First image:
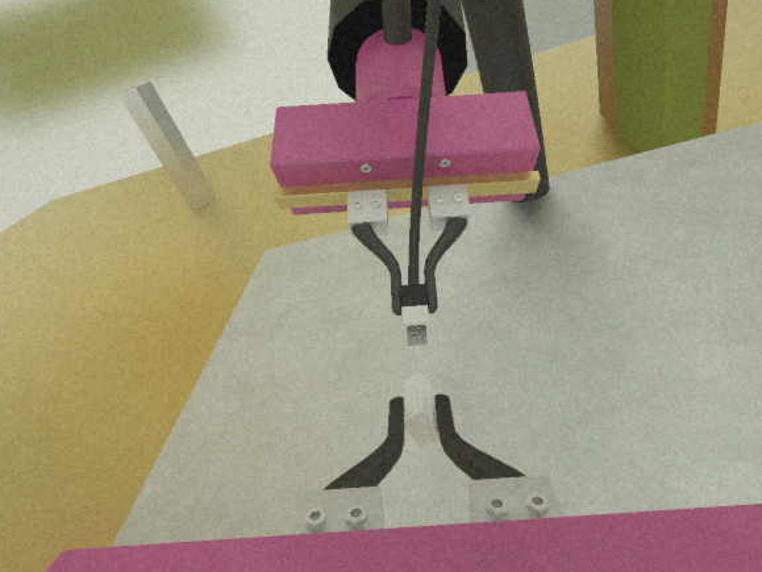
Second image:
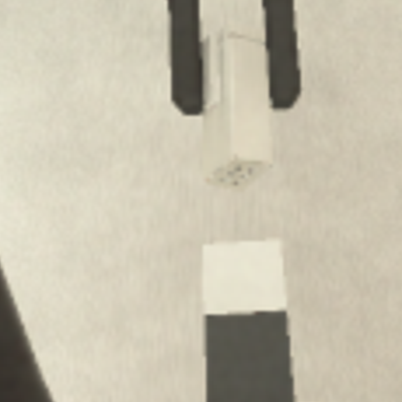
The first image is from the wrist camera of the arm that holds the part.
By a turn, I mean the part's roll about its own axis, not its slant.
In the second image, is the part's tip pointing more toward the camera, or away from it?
Toward

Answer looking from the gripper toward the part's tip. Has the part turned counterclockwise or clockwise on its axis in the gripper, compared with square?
Counterclockwise

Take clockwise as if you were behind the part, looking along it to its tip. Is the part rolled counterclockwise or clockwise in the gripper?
Counterclockwise

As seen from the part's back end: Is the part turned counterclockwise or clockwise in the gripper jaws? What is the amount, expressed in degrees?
Counterclockwise, 31°

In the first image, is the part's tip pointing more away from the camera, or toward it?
Away

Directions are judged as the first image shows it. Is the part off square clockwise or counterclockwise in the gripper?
Counterclockwise
